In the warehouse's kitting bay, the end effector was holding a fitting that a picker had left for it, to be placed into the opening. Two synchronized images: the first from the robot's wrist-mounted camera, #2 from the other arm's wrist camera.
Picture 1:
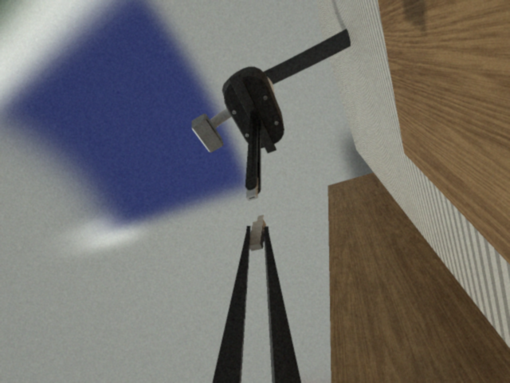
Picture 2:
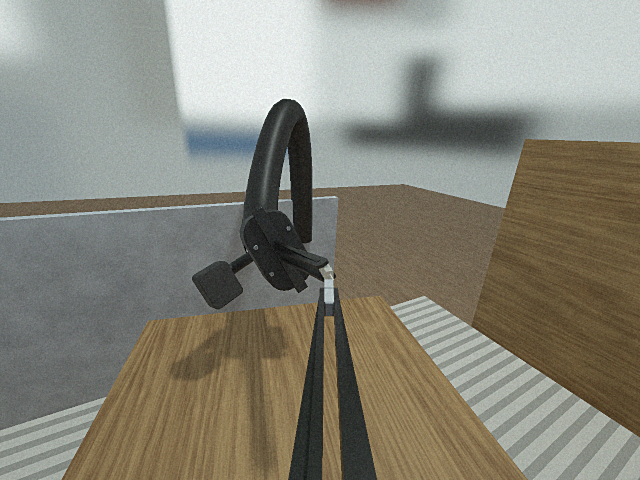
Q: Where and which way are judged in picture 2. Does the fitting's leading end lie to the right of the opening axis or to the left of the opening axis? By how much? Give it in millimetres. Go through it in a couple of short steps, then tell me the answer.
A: Tip at [333, 282], opening at [328, 286]
Gap along the axis ≈ 17.5 mm
Pushed straight in, it lands at [334, 296]
Its miss has a component of 5.1 px right
Scale that way ≈ 1.81 px/mm
Offset = 5.1 / 1.81 = 2.8 mm
Final answer: right, 2.8 mm

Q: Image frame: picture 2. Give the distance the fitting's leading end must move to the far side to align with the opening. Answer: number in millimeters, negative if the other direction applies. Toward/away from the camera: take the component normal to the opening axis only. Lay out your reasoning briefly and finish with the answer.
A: Picture 2: tip at [333, 282], opening at [328, 286]
Picture 1: tip at [260, 215], opening at [251, 197]
Let g be the gap along the axis, d the offset away from picture 2's camera, and s the offset to the right in picture 2
s ≈ 2.8 mm
In picture 2 it looks 2.3 mm out along the axis: 0.45 g - 0.89 d + 0.02 s = 2.3
In picture 1 it looks 12.6 mm out along the axis: 0.72 g - 0.3 d + 0.62 s = 12.6
Solving: g = 17.8 mm, d = 6.5 mm
Final answer: -6.5
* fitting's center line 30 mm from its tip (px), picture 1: [255, 246]
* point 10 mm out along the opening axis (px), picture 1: [251, 207]
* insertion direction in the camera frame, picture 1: [0.00, -0.69, 0.72]
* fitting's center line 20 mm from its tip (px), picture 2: [325, 269]
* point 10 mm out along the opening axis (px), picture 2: [328, 278]
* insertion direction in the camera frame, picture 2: [0.00, 0.28, -0.96]
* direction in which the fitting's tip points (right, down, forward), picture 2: [0.25, 0.27, -0.93]
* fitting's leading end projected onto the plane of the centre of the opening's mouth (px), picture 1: [260, 198]
